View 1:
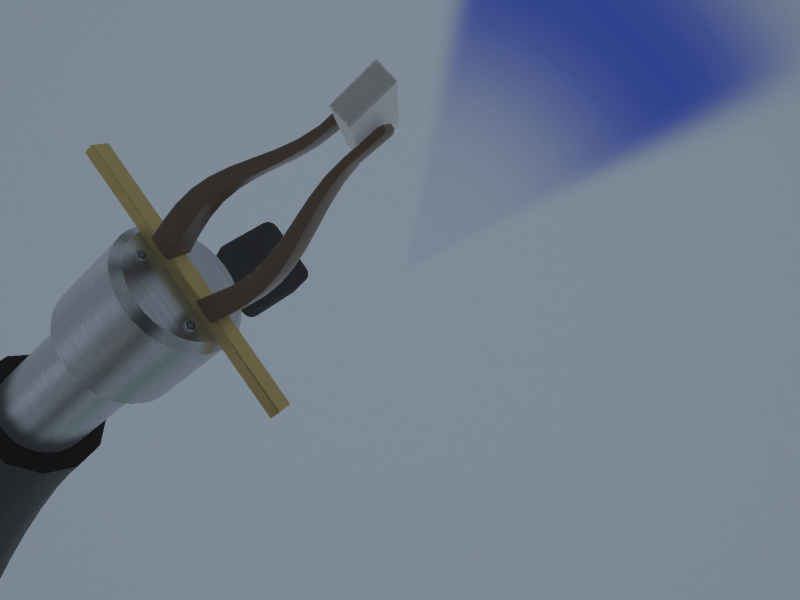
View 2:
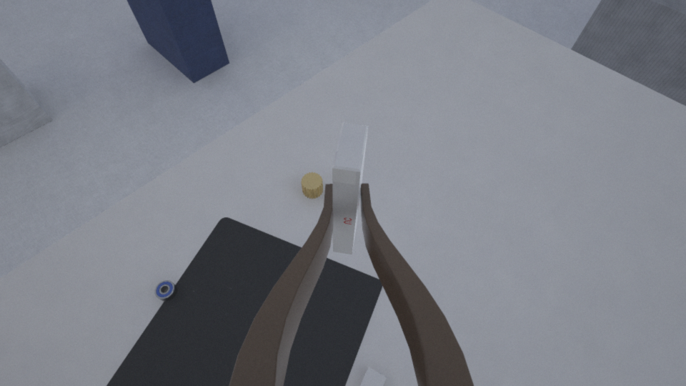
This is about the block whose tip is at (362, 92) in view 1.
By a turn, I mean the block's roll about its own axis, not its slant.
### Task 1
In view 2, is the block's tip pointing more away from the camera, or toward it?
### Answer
away

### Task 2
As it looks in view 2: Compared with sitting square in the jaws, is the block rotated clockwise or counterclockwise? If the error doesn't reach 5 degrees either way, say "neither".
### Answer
clockwise

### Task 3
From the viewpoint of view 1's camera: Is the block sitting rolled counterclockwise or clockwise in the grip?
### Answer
counterclockwise

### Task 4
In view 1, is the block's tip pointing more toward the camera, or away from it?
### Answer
toward

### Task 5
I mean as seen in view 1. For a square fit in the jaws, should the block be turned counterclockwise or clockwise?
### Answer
clockwise
